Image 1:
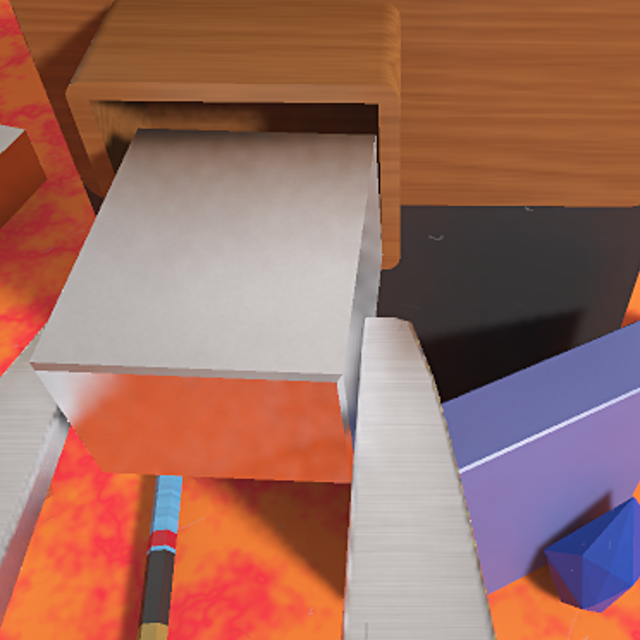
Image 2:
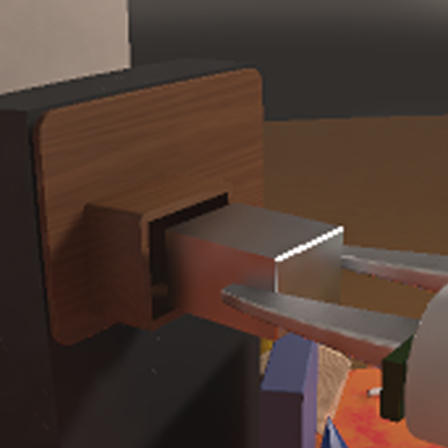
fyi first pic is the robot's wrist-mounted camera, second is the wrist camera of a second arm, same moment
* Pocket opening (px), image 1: [250, 187]
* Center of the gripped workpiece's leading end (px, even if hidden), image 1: [269, 193]
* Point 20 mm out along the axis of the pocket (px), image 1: [232, 270]
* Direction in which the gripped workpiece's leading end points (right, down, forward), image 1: [0.05, -0.76, 0.65]
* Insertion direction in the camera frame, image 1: [-0.01, -0.74, 0.67]
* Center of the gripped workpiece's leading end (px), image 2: [201, 252]
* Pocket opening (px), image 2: [191, 254]
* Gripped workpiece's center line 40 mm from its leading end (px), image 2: [293, 278]
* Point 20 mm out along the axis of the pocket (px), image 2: [238, 264]
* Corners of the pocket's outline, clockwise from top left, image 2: [147, 222], [228, 191], [230, 281], [152, 321]
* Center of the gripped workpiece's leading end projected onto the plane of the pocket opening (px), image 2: [197, 251]
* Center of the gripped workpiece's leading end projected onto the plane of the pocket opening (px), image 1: [271, 187]
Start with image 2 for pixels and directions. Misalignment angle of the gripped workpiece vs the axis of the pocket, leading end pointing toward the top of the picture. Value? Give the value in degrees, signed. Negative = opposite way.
2.6
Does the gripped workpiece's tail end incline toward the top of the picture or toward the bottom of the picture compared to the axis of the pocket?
Down
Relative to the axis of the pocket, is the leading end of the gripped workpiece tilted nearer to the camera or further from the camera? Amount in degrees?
Further, 2.6°
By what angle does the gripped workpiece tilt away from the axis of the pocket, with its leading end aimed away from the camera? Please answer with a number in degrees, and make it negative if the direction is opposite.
2.6
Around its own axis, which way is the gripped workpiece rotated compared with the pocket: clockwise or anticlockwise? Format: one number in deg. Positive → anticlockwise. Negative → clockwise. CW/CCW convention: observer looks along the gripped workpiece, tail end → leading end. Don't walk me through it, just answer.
1.2
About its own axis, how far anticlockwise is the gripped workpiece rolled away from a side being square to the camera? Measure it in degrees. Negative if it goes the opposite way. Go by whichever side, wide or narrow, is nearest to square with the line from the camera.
26.2
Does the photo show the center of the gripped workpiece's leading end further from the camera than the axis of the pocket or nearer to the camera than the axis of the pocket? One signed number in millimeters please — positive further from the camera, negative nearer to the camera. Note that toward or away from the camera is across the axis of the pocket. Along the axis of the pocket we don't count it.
3.3
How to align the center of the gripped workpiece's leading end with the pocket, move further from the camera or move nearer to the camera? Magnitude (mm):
Nearer, 3.3 mm
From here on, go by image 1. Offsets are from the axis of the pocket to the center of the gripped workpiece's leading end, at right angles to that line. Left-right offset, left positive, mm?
-3.5 mm
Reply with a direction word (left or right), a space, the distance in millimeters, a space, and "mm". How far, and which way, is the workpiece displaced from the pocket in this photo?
right 3.5 mm
